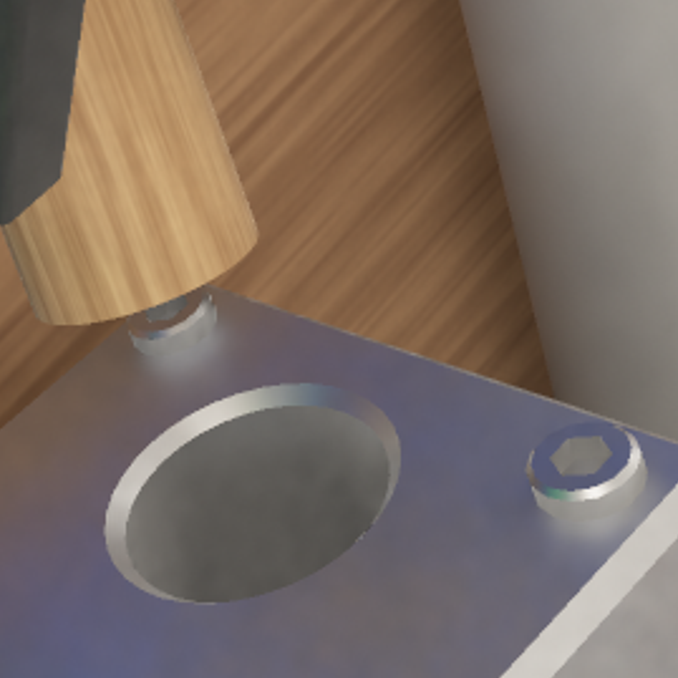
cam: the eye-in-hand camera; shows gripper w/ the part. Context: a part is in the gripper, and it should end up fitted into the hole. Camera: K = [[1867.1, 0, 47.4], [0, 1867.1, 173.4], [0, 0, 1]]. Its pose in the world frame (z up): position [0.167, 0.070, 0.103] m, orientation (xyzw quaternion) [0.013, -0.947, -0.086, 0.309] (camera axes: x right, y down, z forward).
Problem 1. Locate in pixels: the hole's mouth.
[249, 487]

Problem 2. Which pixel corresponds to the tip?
[145, 270]

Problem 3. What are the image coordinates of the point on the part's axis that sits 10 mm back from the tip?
[83, 109]

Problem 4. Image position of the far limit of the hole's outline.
[215, 412]

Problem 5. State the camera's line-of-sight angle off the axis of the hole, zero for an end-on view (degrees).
52

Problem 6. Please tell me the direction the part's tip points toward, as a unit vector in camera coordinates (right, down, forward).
[0.35, 0.91, 0.22]

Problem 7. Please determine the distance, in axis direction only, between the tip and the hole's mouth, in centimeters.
1.4

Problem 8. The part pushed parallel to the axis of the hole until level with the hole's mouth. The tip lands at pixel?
[230, 457]

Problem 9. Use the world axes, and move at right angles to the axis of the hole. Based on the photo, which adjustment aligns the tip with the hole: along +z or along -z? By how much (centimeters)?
0.3 cm +z

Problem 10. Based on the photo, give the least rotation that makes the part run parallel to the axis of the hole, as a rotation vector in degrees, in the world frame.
[-9, -6, 10]

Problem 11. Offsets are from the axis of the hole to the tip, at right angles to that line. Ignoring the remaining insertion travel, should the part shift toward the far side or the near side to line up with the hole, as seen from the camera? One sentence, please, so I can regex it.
It should shift toward the near side.

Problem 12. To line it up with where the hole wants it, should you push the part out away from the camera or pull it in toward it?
Pull in

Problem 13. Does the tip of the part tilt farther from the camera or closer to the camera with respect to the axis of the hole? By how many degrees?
14° closer

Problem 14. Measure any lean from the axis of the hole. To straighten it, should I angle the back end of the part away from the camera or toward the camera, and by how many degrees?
Toward the camera, 14 degrees

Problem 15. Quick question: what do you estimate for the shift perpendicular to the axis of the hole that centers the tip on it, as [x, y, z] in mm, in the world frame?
[1.1, 0.7, 3.1]
